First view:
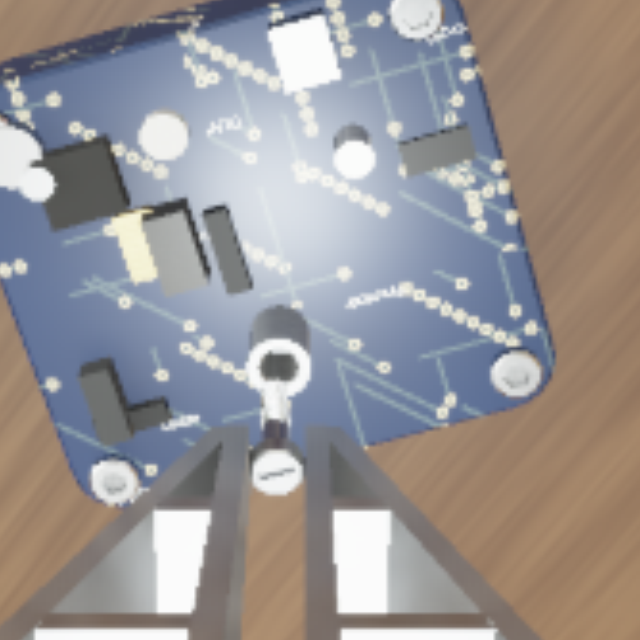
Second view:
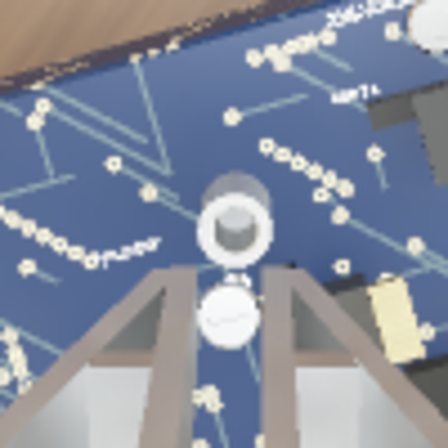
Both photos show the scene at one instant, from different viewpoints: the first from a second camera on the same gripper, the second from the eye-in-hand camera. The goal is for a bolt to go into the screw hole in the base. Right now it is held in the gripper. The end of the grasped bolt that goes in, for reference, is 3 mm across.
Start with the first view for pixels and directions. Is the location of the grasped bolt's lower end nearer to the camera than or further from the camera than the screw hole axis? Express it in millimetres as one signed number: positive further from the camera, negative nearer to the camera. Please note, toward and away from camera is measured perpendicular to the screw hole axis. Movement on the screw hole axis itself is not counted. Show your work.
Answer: The first view: leading end at (274, 389), screw hole at (278, 368)
The second view: leading end at (237, 288), screw hole at (234, 231)
Let g be the gap along the axis, d the offset away from the first view's camera, and s the offset to the right in the first view
s ≈ -0.5 mm
In the first view it looks 2.4 mm out along the axis: 0.42 g + 0.91 d = 2.4
In the second view it looks 5.5 mm out along the axis: 0.24 g - 0.97 d + 0.03 s = 5.5
Solving: g = 11.7 mm, d = -2.8 mm
Final answer: -2.8
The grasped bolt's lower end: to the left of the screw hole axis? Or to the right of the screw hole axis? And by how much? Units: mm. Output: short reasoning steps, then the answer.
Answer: Leading end at (274, 389), screw hole at (278, 368)
Gap along the axis ≈ 11.7 mm
Pushed straight in, it lands at (275, 347)
Its miss has a component of 4.1 px to the left
Scale that way ≈ 8.4 px/mm
Offset = 4.1 / 8.4 = 0.5 mm
Final answer: Left, 0.5 mm
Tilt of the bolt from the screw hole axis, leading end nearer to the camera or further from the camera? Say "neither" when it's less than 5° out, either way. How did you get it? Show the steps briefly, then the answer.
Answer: If it were straight, the bolt would be seen about 25° from end-on
It's seen about 32° from end-on
Its back end leans 32 - 25 = 7° further from the camera, so its leading end points nearer to the camera
Final answer: Nearer
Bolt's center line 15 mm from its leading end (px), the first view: (276, 467)
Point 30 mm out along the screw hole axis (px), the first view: (275, 492)
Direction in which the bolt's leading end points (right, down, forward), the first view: [-0.03, -0.41, 0.91]
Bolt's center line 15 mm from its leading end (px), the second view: (229, 314)
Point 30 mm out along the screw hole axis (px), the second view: (229, 316)
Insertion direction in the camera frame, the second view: [0.00, -0.09, 1.00]
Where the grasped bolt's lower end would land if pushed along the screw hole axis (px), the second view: (238, 257)
